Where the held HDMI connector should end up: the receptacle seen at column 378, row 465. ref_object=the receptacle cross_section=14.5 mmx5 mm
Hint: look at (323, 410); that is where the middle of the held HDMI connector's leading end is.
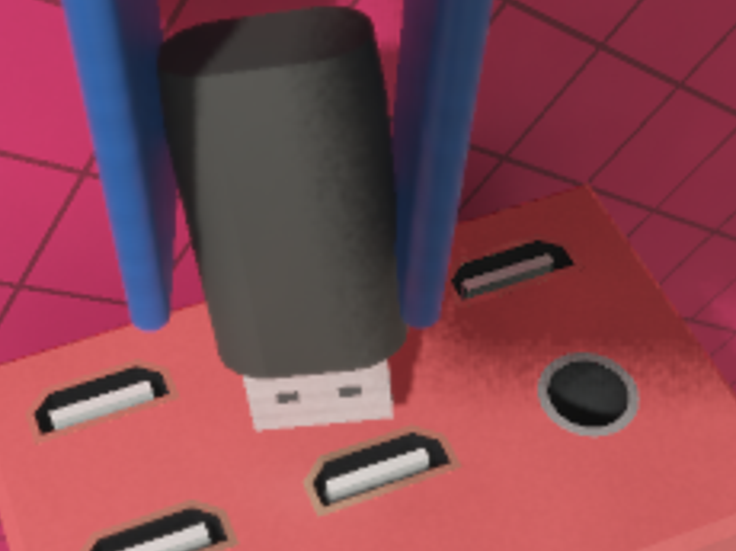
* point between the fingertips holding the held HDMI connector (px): (284, 236)
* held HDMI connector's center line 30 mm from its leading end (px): (280, 147)
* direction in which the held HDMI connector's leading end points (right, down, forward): [0.14, 0.69, 0.71]
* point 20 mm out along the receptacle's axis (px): (391, 352)
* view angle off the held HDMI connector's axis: 47.9°
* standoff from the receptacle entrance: 4.5 mm
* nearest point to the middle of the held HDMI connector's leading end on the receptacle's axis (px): (380, 443)
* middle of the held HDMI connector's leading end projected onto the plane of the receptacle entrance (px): (323, 434)
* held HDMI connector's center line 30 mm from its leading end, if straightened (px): (329, 203)
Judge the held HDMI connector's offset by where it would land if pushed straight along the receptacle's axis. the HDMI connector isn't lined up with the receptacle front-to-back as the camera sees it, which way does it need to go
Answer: forward, toward the camera
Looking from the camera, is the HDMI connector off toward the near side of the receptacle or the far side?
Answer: Far side
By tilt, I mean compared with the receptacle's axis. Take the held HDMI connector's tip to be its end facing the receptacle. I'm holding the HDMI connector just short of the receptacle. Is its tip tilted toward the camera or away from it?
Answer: Toward the camera.
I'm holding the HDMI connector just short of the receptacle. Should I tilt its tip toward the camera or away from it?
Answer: Away from the camera.
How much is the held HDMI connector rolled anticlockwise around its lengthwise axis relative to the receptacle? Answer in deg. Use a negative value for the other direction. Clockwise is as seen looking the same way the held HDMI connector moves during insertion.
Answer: -20.6
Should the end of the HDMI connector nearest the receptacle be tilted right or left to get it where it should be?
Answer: left
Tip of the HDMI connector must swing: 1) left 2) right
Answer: 1
